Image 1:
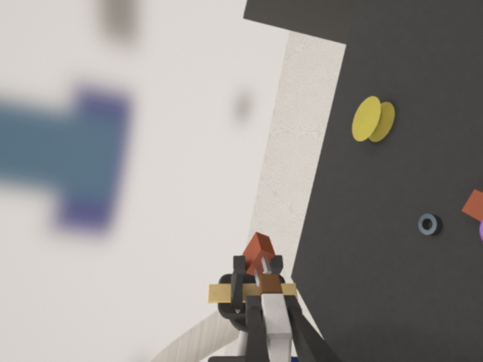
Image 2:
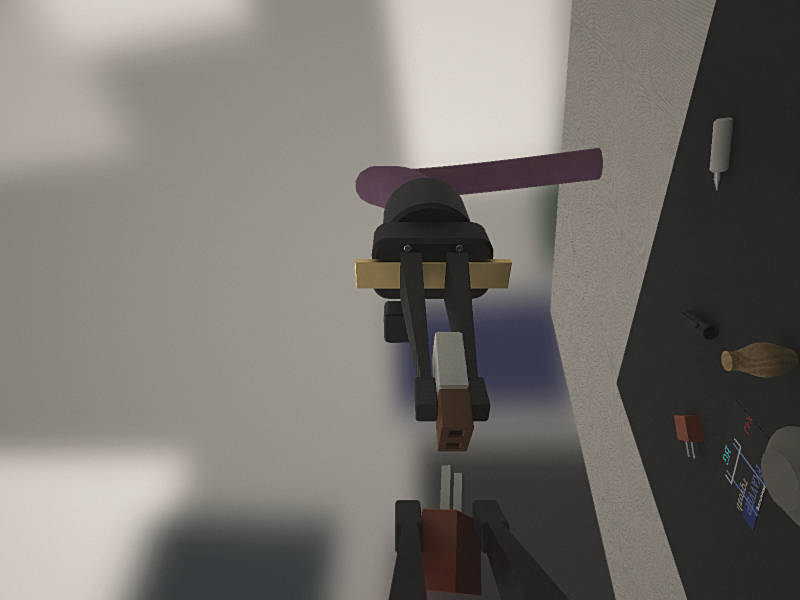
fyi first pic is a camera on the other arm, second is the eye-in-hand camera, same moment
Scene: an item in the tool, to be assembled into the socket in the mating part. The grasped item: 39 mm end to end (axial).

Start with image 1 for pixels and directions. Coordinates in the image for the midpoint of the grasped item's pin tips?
[264, 279]
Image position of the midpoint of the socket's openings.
[268, 289]
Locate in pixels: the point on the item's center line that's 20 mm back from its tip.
[259, 260]
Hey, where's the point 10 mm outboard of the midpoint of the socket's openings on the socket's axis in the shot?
[267, 279]
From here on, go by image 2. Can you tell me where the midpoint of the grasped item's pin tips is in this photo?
[453, 470]
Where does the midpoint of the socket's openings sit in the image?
[454, 440]
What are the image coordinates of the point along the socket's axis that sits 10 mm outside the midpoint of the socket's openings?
[457, 464]
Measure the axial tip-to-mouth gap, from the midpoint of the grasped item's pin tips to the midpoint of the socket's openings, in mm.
13
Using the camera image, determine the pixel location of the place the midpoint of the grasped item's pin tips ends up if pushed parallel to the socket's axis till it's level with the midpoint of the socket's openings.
[451, 438]
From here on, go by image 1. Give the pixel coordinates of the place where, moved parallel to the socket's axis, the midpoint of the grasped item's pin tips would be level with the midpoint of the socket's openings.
[266, 291]
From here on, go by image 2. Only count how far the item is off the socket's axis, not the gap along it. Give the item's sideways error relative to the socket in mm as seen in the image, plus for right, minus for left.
-2 mm
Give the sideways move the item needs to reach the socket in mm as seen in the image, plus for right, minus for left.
+2 mm
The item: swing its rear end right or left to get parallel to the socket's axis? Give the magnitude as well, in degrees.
7 degrees right
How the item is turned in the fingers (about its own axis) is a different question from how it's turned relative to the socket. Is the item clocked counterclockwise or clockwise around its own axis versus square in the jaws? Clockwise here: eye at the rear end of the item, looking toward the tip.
counterclockwise
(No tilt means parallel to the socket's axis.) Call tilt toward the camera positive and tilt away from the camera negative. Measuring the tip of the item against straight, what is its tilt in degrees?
+6°
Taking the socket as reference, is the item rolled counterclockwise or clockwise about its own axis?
counterclockwise
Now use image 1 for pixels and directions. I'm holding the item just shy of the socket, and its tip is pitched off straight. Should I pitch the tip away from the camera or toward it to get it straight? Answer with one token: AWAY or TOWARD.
TOWARD
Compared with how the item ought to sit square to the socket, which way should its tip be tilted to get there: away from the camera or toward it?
Toward it
